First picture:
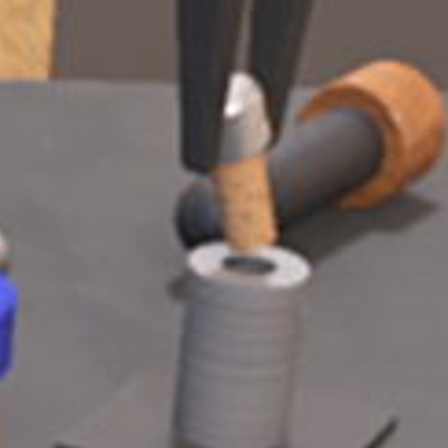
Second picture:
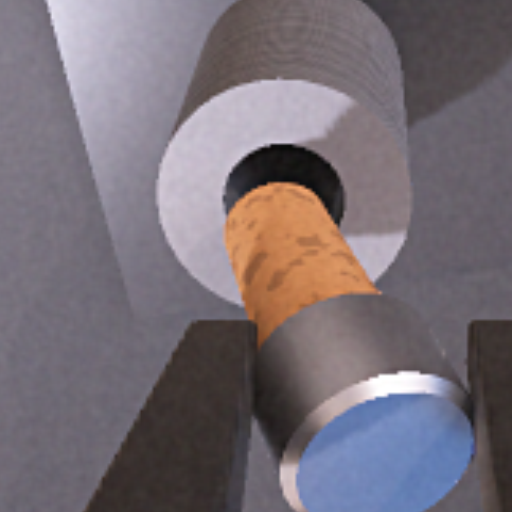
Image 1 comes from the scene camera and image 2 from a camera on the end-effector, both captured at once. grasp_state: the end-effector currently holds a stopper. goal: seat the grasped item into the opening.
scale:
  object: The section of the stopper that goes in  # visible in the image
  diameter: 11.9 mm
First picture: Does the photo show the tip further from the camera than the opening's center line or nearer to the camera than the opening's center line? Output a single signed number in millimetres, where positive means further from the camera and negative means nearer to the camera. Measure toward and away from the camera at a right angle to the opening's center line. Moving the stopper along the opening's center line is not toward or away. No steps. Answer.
0.8

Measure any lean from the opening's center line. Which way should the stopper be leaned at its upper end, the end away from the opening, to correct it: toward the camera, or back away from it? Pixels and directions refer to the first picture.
Back away from it

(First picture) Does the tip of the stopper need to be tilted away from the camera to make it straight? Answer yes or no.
no

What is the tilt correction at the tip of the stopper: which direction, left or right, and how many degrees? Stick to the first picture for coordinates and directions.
Left, 17°

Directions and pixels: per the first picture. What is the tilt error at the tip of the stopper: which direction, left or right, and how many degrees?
Right, 17°
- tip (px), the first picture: [251, 239]
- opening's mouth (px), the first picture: [249, 265]
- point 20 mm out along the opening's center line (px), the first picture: [259, 172]
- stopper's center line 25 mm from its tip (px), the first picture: [228, 133]
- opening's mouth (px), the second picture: [284, 200]
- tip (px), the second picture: [274, 227]
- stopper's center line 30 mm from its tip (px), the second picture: [369, 429]
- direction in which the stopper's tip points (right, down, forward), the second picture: [-0.30, -0.43, 0.85]
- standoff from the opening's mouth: 5.3 mm
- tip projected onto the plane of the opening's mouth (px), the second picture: [278, 205]
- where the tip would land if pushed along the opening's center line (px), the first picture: [248, 263]
